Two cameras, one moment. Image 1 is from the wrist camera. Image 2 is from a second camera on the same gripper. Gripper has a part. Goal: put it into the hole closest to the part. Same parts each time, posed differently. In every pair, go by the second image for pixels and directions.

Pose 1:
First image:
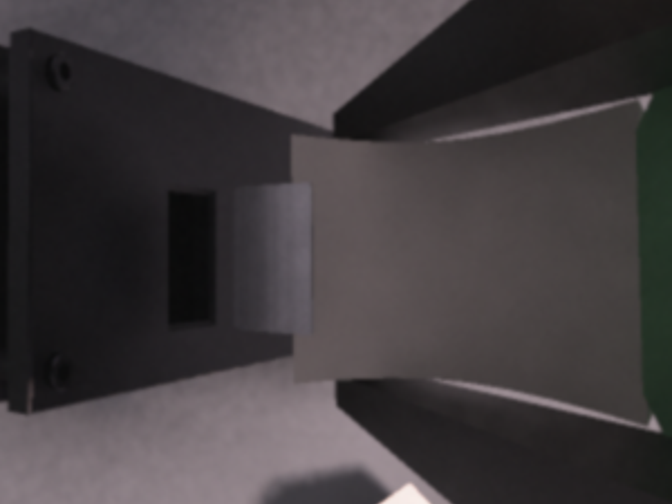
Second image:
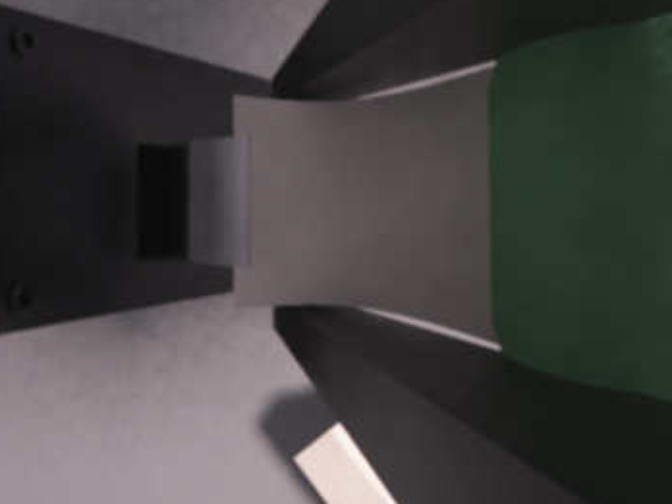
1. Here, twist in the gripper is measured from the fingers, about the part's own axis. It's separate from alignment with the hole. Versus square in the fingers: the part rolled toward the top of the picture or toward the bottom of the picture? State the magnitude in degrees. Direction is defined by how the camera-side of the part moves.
0.0°
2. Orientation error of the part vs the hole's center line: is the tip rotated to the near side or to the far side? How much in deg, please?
0.0°
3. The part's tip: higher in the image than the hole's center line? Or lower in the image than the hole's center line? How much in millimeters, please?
0.0 mm
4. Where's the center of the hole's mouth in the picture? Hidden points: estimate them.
[163, 200]
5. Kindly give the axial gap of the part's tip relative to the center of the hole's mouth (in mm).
11.0

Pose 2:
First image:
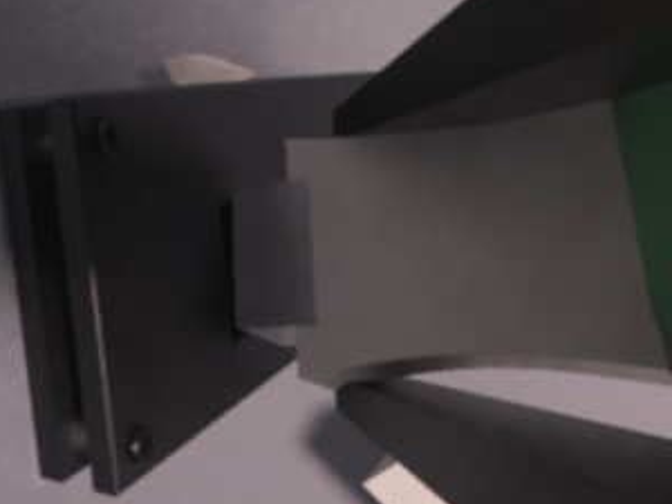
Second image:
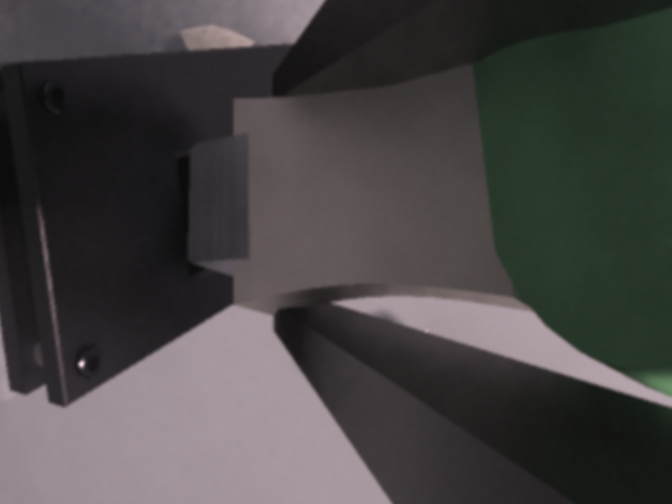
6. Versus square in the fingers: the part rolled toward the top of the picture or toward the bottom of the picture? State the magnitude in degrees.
14.2° up
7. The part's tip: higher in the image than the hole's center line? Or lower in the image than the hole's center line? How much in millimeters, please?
0.4 mm lower
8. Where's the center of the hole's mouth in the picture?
[208, 210]
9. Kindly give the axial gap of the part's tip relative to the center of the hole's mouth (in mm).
1.9

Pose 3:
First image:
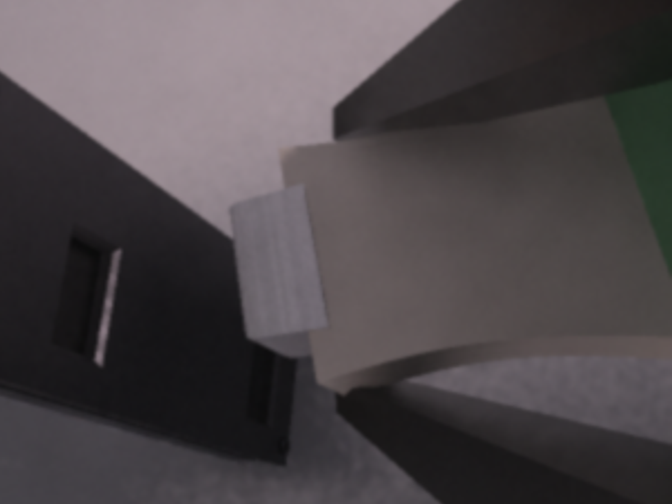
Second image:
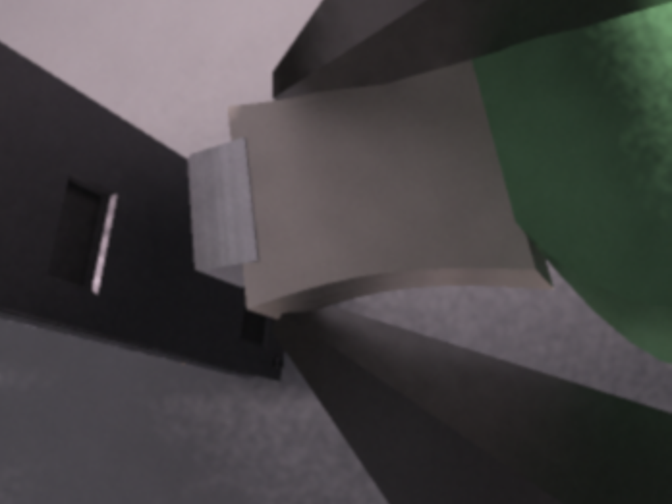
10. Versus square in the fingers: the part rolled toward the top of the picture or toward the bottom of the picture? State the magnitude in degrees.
16.1° up
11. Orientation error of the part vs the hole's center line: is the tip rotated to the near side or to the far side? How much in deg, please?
3.3° to the near side
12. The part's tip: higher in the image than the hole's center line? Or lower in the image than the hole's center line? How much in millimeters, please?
3.7 mm higher
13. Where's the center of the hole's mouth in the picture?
[83, 233]
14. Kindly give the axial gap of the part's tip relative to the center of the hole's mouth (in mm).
36.0

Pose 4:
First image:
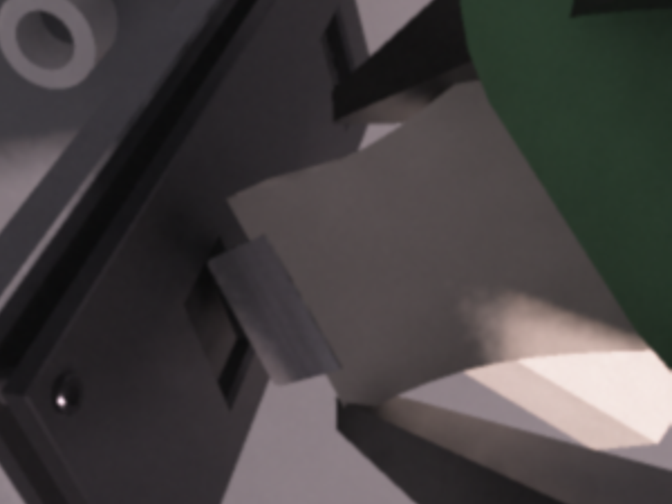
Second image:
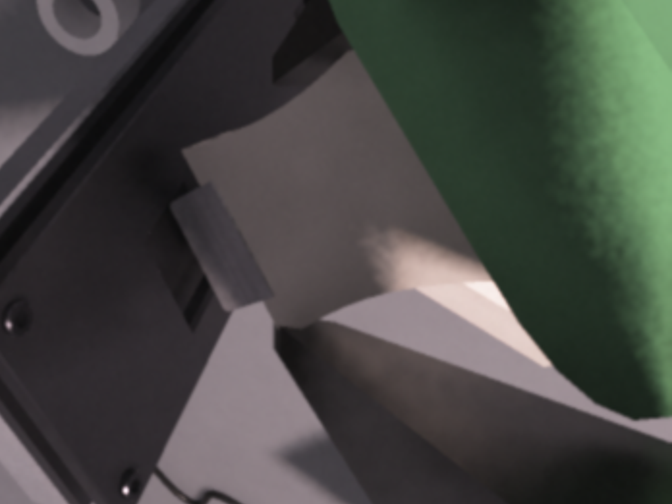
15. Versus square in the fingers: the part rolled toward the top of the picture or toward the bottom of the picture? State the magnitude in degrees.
18.4° down
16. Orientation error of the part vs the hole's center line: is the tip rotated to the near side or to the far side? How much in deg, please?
15.6° to the far side
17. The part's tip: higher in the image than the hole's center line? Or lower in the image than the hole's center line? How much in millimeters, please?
2.9 mm higher
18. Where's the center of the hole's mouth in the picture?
[188, 257]
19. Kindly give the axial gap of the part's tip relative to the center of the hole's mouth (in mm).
5.4

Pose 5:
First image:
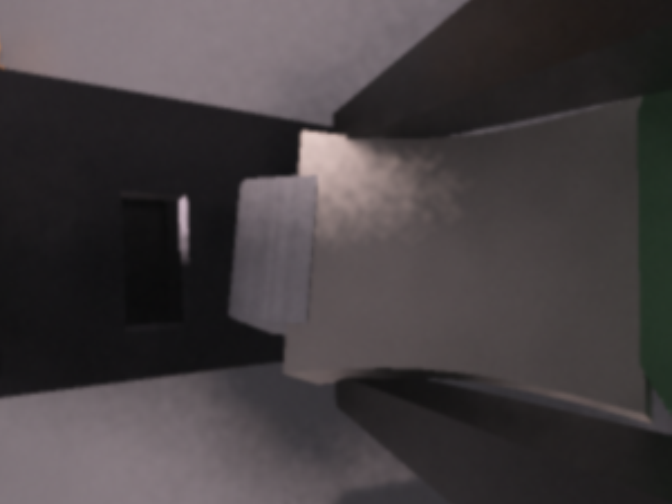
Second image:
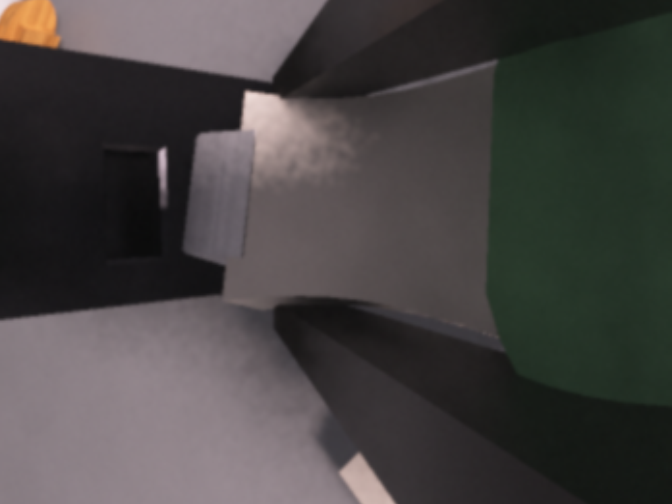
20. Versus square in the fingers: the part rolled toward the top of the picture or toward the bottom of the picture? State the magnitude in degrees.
12.6° up
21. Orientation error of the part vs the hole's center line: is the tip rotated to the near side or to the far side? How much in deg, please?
11.0° to the near side
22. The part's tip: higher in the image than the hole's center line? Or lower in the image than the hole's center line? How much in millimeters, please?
0.2 mm lower
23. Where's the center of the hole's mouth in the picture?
[136, 203]
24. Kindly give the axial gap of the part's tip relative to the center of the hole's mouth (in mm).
18.3

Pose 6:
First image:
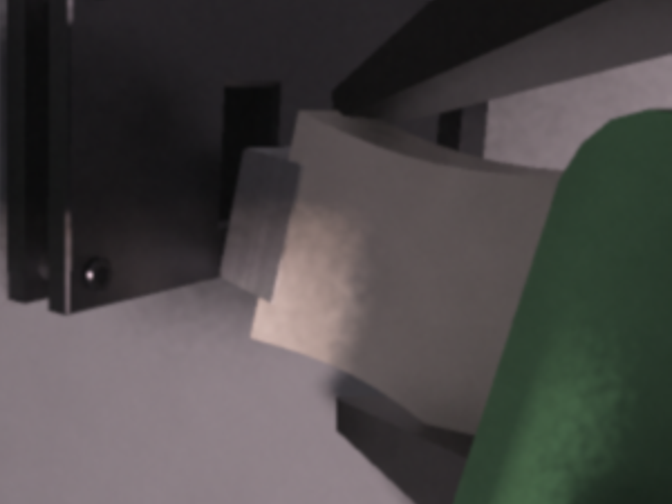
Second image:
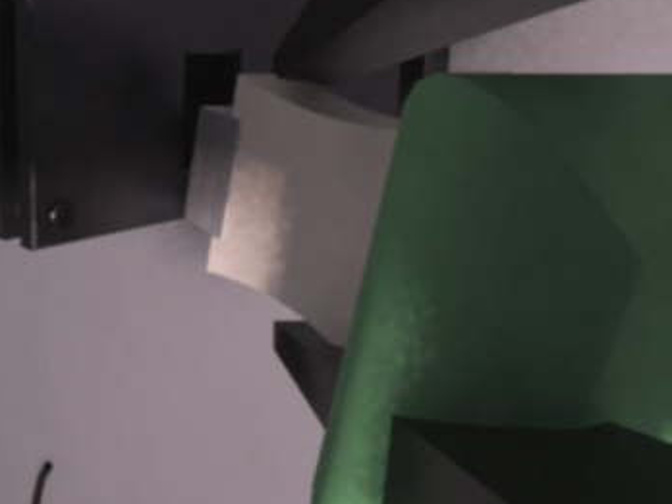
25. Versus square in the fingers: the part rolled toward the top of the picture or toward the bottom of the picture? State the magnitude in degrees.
5.2° down
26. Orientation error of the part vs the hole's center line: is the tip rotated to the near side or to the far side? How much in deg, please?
11.8° to the far side
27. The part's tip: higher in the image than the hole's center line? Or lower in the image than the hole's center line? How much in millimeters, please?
9.8 mm lower
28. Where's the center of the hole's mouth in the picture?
[212, 110]
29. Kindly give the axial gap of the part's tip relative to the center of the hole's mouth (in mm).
3.8
